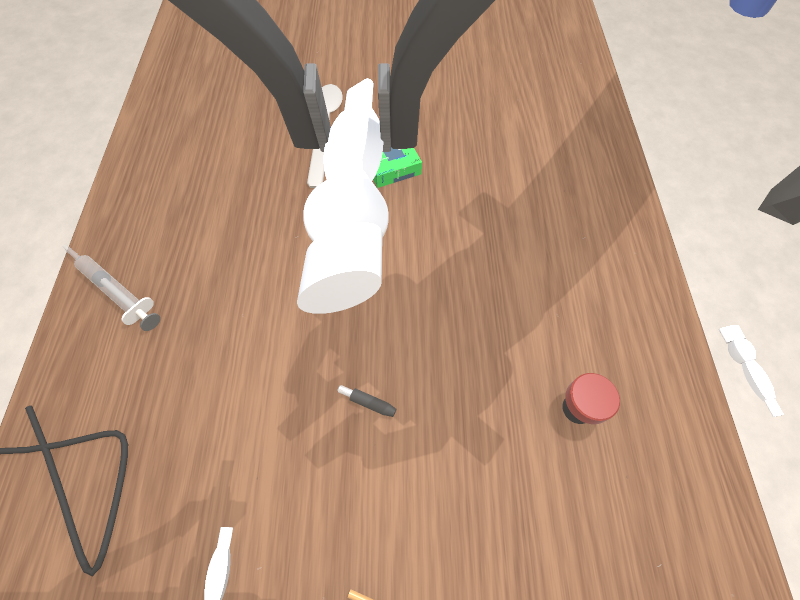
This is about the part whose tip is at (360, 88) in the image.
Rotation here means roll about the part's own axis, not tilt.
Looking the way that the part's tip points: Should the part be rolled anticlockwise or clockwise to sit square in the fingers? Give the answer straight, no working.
Clockwise
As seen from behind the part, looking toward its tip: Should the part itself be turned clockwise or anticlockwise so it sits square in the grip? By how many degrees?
30 degrees clockwise
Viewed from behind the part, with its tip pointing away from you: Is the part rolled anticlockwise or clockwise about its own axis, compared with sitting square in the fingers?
Anticlockwise
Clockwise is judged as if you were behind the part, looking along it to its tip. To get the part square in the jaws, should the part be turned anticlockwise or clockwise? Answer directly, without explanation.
Clockwise
